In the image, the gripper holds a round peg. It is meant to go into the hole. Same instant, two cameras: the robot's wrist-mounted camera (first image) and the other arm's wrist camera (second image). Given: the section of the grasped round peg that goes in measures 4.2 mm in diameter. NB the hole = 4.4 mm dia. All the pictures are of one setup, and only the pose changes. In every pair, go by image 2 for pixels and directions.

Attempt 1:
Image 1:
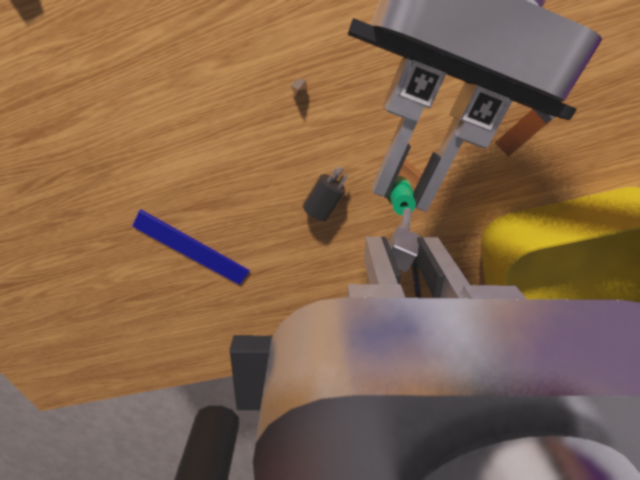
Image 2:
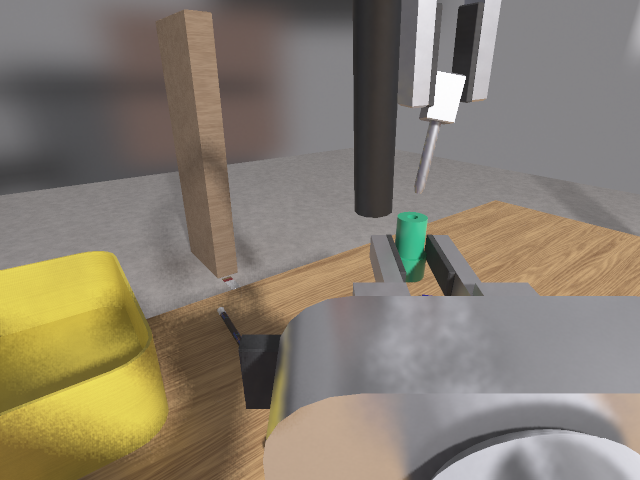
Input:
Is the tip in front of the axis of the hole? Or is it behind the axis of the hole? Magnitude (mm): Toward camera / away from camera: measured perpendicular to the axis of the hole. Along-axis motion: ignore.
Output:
In front, 1.7 mm
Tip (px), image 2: [417, 193]

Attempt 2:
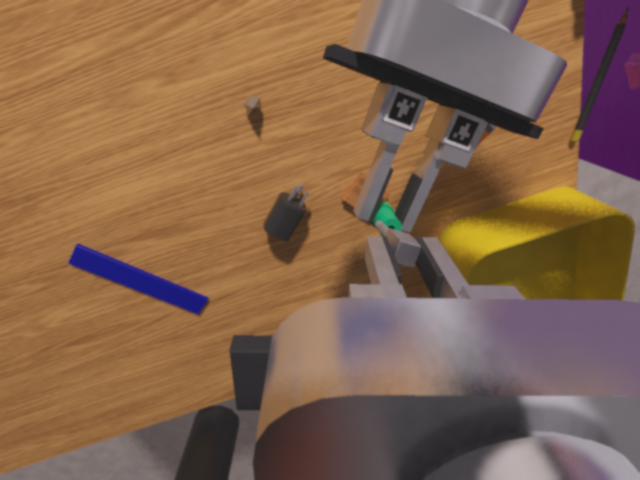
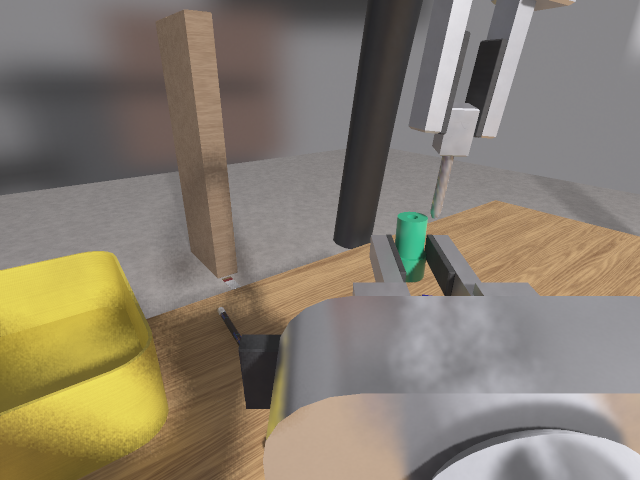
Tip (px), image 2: [434, 217]
